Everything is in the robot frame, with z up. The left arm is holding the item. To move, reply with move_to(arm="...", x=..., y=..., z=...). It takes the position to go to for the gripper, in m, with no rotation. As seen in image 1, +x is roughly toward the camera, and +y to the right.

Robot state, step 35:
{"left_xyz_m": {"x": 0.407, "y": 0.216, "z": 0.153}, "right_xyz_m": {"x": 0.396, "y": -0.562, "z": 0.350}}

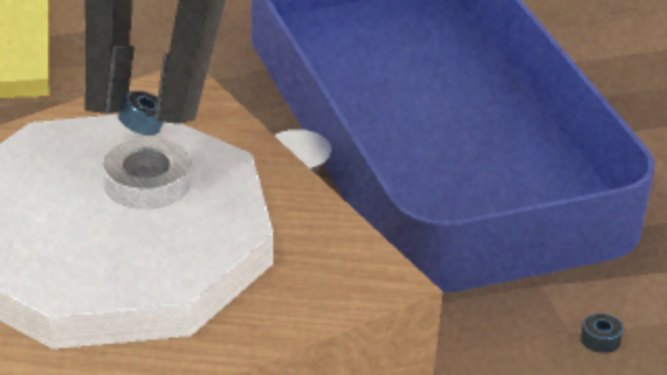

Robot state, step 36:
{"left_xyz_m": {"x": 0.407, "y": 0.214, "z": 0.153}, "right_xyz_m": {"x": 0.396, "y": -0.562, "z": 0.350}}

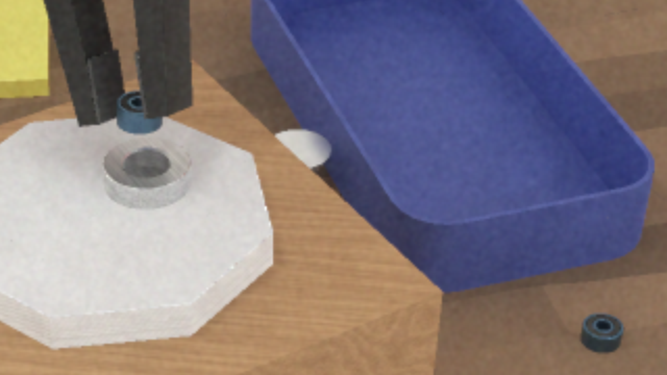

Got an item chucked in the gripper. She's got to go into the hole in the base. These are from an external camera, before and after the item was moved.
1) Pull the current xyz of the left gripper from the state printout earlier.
{"x": 0.407, "y": 0.214, "z": 0.153}

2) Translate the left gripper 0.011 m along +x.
move_to(arm="left", x=0.418, y=0.214, z=0.153)
